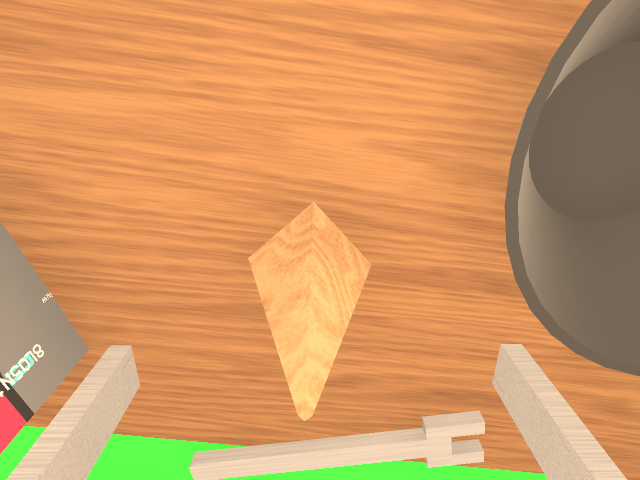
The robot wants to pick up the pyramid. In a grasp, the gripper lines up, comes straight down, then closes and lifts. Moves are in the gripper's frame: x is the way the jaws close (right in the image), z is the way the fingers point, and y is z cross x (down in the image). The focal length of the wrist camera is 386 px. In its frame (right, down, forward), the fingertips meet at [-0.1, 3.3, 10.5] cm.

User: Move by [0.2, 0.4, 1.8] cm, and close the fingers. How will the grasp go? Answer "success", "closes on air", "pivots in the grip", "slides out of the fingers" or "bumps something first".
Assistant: success

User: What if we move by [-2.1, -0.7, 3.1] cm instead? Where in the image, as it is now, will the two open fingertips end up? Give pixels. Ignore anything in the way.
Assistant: [112, 284] and [397, 283]

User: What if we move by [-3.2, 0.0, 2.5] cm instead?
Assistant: [71, 312] and [365, 311]
